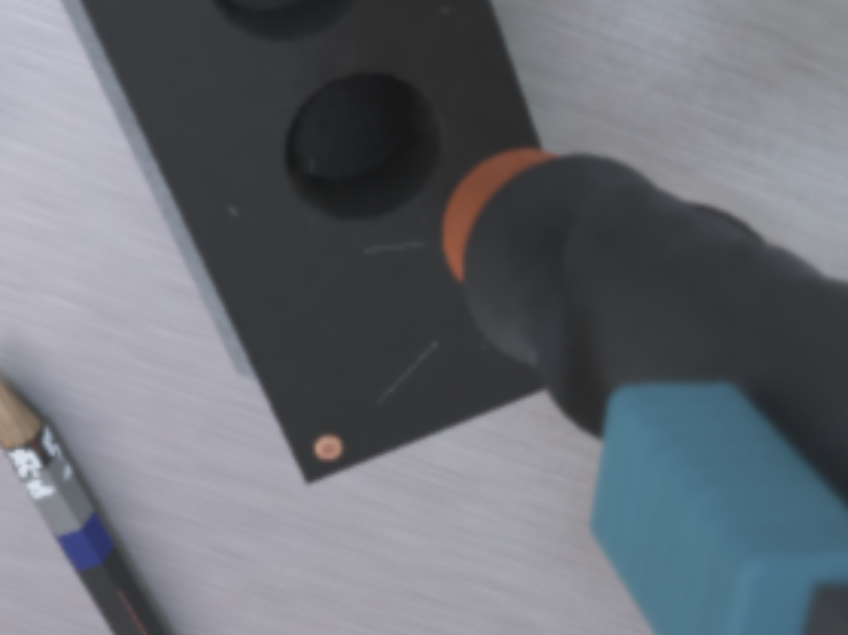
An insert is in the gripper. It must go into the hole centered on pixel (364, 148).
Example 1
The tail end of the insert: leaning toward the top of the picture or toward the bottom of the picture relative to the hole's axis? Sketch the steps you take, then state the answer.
Tip at (520, 227)
50 mm back along its center line: (727, 374)
If it were straight, that would be at (719, 470)
The difference has a component of 93.3 px toward the top of the picture
At about 10.52 px/mm, that's 93.3 / 10.52 = 8.9 mm
Its tail end leans asin(8.9 / 50) = 10° that way, so its tip points toward the bottom of the picture
=> Up
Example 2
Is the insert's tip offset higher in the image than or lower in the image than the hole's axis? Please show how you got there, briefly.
Tip at (520, 227), hole at (364, 148)
Gap along the axis ≈ 29.4 mm
Pushed straight in, it lands at (449, 139)
Its miss has a component of 7.6 px toward the top of the picture
Scale that way ≈ 6.8 px/mm
Offset = 7.6 / 6.8 = 1.1 mm
=> Higher
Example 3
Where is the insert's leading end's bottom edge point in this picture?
(516, 300)
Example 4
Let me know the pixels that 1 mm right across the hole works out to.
7.2
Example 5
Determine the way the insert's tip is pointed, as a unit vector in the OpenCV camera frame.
[-0.04, -0.20, 0.98]
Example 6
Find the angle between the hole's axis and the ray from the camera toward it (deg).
25°
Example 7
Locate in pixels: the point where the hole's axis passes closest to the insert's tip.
(421, 237)
